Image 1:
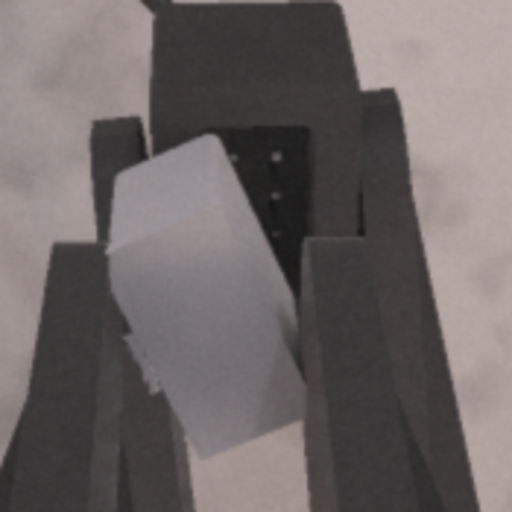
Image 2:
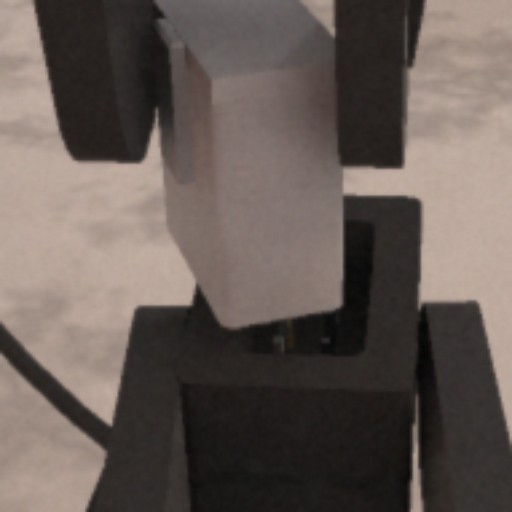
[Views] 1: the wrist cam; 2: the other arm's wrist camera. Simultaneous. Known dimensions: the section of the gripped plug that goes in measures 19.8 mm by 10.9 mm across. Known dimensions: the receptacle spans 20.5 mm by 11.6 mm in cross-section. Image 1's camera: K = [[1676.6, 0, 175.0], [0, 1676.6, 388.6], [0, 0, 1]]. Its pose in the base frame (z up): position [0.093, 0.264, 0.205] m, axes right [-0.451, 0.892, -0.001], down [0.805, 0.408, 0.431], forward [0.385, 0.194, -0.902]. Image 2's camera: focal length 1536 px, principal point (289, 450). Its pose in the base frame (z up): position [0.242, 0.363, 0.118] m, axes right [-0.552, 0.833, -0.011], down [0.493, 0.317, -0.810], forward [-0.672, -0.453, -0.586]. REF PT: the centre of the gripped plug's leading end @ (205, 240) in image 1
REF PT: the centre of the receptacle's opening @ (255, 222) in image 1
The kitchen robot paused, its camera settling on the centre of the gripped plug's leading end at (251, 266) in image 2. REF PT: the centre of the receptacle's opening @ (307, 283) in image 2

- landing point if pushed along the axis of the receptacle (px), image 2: (252, 286)

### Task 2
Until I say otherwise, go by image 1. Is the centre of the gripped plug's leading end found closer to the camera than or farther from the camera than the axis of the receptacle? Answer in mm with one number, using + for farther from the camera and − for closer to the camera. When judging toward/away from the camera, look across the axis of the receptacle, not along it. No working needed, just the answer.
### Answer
0.6

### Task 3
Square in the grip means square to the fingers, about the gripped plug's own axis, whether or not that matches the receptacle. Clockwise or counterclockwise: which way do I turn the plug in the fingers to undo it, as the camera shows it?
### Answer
clockwise

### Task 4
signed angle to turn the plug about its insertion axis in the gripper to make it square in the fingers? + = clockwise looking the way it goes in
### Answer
+24°
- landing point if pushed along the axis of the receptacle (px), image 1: (205, 230)

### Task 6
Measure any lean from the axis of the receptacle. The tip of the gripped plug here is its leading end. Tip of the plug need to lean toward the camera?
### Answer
Yes
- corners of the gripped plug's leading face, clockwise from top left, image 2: (164, 226), (275, 207), (345, 310), (223, 332)
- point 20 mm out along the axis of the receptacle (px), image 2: (301, 86)
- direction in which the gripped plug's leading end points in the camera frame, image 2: [0.01, 0.80, 0.60]
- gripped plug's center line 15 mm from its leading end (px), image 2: (246, 110)
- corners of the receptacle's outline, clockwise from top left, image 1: (194, 127), (316, 125), (312, 311), (198, 313)
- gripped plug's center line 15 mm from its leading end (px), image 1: (207, 301)
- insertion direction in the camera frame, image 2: [0.03, 0.73, 0.68]

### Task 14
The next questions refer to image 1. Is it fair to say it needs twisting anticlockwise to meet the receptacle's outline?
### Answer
No
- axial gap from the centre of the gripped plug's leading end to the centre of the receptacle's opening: 2.3 mm
